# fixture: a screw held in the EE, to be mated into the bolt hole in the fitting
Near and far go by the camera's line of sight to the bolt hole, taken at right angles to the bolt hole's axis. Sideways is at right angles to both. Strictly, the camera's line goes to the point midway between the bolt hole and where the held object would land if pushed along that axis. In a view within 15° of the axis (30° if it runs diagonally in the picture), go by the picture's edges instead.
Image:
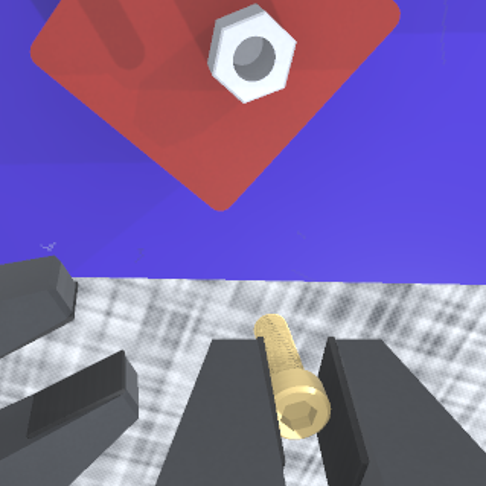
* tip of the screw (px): (270,327)
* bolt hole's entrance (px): (254,59)
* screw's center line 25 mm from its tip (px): (296,410)
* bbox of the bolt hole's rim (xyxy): [233, 36, 275, 81]
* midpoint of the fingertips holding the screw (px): (287,371)
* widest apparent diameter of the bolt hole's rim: 46 px
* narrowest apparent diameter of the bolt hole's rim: 41 px
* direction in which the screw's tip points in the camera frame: [0.00, -0.51, 0.86]

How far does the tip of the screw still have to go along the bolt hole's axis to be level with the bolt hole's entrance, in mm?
Unclear when looking along the axis: roughly 9 to 23 mm. A side view would settle it.
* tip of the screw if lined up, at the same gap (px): (273,84)
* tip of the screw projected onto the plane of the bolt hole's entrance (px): (254,276)

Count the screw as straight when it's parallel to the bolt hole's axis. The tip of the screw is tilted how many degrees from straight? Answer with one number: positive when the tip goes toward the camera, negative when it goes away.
-2°

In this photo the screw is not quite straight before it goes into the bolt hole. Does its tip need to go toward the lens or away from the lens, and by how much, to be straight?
Toward the lens, 2°

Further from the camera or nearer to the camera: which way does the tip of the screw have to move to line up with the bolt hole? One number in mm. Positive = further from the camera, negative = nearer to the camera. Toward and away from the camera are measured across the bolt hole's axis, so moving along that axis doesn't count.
-37.5

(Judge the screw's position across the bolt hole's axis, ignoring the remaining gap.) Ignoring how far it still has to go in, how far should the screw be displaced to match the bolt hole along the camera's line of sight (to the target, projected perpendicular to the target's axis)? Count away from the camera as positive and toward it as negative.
-37.5 mm
